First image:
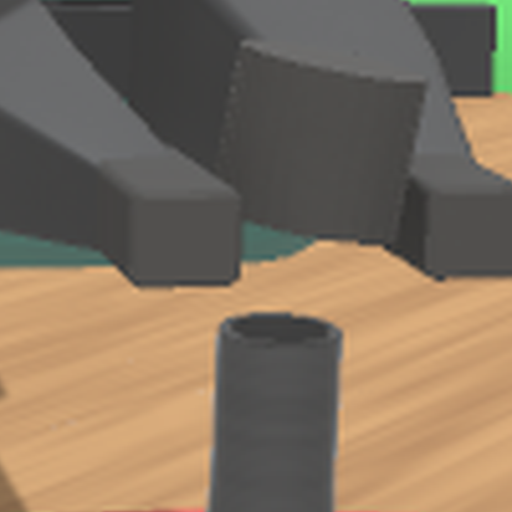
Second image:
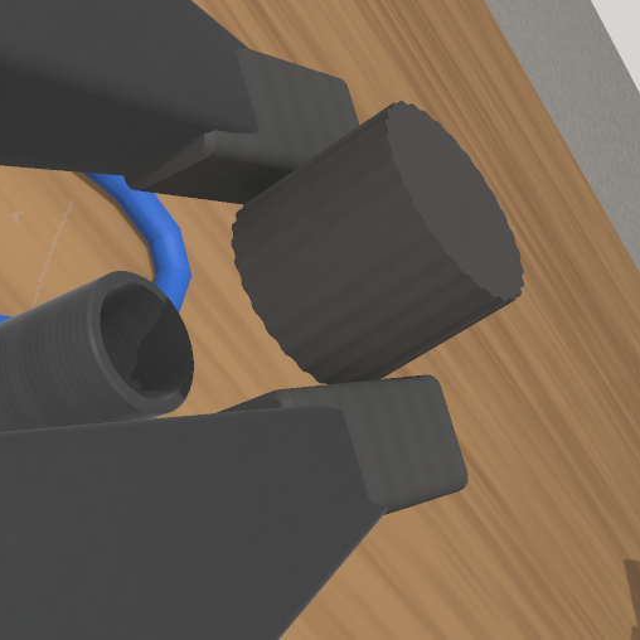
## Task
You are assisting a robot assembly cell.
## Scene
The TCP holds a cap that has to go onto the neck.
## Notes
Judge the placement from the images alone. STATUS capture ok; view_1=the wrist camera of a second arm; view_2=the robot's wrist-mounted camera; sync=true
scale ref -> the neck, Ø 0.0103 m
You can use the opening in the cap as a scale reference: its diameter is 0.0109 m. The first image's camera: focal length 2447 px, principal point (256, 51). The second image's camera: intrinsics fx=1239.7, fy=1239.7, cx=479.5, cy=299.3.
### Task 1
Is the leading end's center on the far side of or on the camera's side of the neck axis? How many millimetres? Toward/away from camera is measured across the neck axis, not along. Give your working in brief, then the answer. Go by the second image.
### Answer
The second image: leading end at (307, 295), neck at (145, 340)
The first image: leading end at (302, 219), neck at (280, 328)
Let g be the gap along the axis, d the offset away from the second image's camera, and s the offset downward in the second image
s ≈ 1.4 mm
In the second image it looks 11.1 mm out along the axis: 0.8 g + 0.6 d - 0.01 s = 11.1
In the first image it looks 8.5 mm out along the axis: 0.97 g - 0.22 d - 0.14 s = 8.5
Solving: g = 10.1 mm, d = 5.0 mm
Final answer: far side, 5.0 mm
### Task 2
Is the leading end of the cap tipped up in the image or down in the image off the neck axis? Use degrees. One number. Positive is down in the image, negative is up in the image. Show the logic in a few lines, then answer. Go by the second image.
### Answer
Leading end at (307, 295)
10 mm back along its center line: (423, 221)
If it were straight, that would be at (432, 243)
The difference has a component of 23.4 px up in the image
At about 15.31 px/mm, that's 23.4 / 15.31 = 1.5 mm
Its rear end leans asin(1.5 / 10) = 9° that way, so its leading end points down in the image
Final answer: 9
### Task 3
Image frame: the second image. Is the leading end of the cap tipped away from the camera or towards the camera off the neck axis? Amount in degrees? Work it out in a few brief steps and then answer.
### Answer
Leading end at (307, 295)
10 mm back along its center line: (423, 221)
If it were straight, that would be at (432, 243)
The difference has a component of 2.3 px away from the camera
At about 5.99 px/mm, that's 2.3 / 5.99 = 0.4 mm
Its rear end leans asin(0.4 / 10) = 2° that way, so its leading end points towards the camera
Final answer: towards, 2°
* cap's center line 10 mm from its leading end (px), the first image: (327, 95)
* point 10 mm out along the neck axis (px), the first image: (286, 207)
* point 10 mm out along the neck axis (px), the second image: (263, 290)
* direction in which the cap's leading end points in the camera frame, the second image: [-0.81, 0.48, 0.34]
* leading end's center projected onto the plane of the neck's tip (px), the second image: (192, 343)
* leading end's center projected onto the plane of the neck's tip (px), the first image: (295, 345)
